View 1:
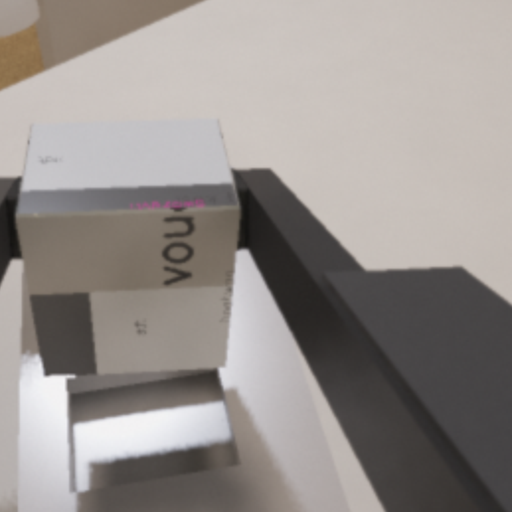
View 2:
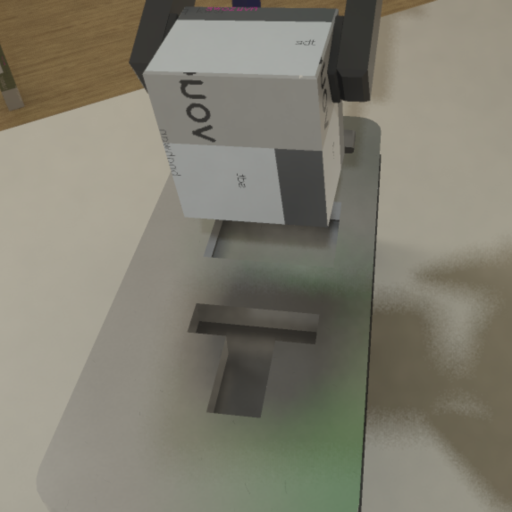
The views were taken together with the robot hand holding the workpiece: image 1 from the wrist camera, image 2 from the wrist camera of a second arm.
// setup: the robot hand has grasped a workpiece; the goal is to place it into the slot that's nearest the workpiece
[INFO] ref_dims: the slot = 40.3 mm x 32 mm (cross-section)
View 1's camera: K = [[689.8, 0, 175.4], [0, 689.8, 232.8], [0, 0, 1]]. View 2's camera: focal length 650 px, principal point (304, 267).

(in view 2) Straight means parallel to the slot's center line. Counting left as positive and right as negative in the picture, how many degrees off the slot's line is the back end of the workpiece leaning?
5°

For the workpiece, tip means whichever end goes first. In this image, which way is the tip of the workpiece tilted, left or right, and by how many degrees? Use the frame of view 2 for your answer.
Right, 5 degrees

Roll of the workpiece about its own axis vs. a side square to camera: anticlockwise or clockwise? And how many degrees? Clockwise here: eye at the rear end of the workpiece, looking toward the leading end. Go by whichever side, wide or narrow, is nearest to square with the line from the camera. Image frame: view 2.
18° clockwise

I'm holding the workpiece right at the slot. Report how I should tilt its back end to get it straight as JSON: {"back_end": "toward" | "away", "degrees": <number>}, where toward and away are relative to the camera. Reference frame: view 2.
{"back_end": "away", "degrees": 3}

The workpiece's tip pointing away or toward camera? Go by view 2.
away

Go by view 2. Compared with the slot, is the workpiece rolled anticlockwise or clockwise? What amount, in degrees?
4° clockwise

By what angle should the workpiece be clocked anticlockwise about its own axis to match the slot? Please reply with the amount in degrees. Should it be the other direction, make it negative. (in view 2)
4

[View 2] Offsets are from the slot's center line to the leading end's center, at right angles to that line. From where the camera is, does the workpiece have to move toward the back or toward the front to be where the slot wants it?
back

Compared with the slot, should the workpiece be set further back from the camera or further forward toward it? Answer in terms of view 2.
Further back

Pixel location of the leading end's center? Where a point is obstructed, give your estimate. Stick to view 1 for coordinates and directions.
(133, 320)

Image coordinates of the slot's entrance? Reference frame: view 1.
(147, 418)

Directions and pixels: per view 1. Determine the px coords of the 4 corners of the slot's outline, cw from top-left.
(65, 377), (215, 354), (241, 464), (69, 493)

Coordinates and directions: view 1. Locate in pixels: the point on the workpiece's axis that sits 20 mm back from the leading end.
(131, 257)

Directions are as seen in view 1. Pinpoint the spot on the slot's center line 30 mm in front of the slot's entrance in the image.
(136, 346)

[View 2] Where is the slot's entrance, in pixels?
(275, 228)

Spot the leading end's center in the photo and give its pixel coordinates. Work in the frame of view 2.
(267, 185)

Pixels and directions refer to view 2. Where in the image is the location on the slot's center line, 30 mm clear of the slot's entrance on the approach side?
(273, 150)

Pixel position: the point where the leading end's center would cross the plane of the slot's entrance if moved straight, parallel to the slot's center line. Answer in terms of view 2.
(270, 250)

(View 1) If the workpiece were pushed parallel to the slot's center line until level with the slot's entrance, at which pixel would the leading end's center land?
(143, 382)

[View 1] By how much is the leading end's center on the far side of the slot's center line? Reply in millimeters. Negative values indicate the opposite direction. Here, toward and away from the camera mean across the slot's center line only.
11
